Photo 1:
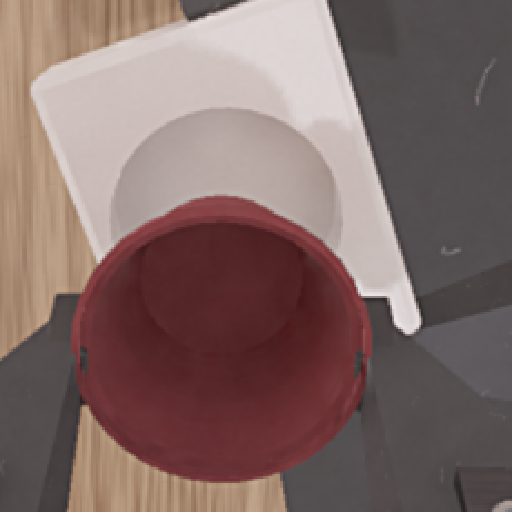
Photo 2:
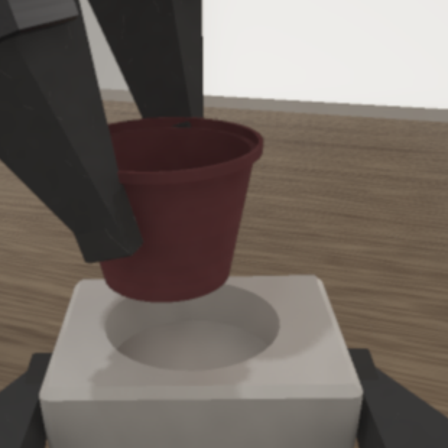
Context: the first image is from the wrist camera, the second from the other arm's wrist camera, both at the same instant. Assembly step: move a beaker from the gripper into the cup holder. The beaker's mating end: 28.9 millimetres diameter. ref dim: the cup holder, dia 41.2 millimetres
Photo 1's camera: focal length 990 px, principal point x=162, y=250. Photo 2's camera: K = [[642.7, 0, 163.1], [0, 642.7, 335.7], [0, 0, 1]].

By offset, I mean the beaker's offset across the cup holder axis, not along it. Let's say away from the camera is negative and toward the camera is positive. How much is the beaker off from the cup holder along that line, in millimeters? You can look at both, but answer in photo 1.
-6.1 mm
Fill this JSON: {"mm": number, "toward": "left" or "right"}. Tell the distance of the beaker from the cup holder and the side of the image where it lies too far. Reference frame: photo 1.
{"mm": 0.7, "toward": "left"}
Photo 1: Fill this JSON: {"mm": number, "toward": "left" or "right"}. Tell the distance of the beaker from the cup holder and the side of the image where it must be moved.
{"mm": 0.7, "toward": "right"}
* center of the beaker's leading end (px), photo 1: x=220, y=277
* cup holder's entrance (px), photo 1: x=225, y=222
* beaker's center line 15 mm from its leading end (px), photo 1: x=220, y=311
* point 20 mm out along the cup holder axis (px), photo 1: x=225, y=260
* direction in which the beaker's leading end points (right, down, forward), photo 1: [0.06, -0.32, 0.95]
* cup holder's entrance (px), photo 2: x=191, y=321
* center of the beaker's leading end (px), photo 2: x=166, y=272
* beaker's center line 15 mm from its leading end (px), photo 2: x=164, y=210
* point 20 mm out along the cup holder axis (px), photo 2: x=190, y=242
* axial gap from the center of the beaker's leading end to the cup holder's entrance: 11.6 mm
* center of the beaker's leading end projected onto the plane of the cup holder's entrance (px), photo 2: x=168, y=315
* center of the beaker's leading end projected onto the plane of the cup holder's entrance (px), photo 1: x=221, y=255
